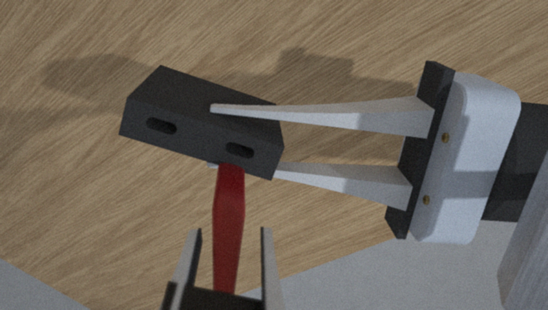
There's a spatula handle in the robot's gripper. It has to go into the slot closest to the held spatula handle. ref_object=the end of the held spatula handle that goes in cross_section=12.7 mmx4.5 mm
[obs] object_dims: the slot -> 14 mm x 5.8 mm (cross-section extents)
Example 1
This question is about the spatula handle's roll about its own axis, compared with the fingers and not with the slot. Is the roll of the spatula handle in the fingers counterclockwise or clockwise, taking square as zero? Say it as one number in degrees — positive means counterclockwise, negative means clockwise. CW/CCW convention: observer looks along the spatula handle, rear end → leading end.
-18

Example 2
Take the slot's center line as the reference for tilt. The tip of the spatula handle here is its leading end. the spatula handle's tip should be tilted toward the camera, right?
yes

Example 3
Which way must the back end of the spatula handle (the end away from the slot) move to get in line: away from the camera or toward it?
Away from the camera

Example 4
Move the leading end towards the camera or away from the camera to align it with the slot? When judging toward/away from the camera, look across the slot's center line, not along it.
towards

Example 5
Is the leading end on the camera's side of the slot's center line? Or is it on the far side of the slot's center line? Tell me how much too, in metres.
0.0086 m to the far side

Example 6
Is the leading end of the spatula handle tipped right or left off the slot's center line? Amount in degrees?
1 degree left

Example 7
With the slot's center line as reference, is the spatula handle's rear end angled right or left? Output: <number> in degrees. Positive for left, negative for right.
-1

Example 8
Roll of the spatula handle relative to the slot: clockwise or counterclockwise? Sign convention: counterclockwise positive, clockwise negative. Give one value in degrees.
2
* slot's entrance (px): [239, 150]
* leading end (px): [231, 166]
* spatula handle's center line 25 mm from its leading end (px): [230, 189]
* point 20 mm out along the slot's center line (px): [238, 168]
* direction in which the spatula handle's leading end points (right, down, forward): [-0.07, -0.35, 0.94]
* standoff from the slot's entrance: 0.0002 m
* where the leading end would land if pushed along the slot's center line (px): [231, 166]
